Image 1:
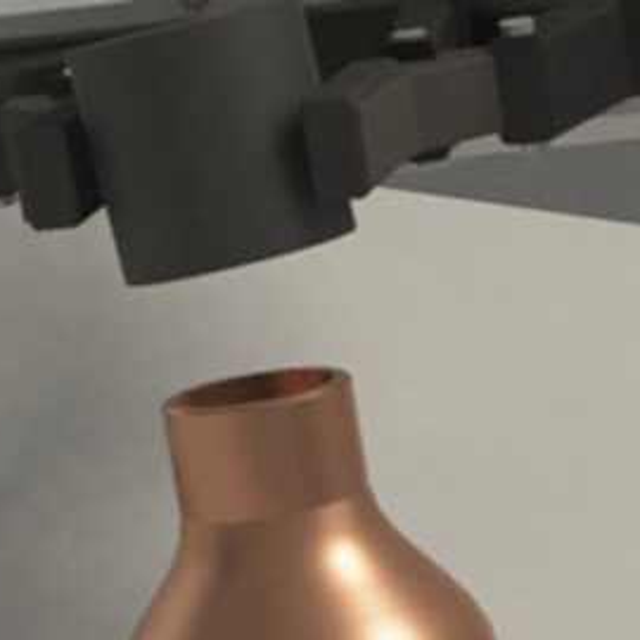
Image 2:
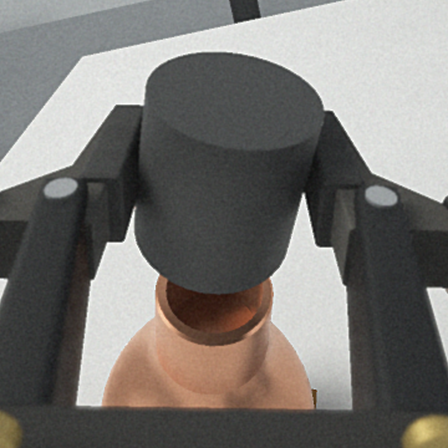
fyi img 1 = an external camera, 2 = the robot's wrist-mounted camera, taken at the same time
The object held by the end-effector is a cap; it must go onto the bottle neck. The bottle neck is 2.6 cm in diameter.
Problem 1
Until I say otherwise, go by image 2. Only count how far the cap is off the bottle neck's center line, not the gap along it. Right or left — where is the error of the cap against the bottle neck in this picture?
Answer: Left

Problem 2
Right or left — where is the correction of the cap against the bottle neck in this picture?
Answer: Right

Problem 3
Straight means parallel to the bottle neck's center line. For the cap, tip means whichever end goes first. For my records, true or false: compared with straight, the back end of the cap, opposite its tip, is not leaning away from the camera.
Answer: True

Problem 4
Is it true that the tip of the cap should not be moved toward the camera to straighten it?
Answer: No

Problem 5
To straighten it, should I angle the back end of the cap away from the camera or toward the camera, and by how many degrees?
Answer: Away from the camera, 2.4 degrees

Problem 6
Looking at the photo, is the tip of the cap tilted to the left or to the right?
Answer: To the left.

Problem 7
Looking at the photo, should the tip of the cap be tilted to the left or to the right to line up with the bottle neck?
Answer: To the right.

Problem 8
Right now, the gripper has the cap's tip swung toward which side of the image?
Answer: Left
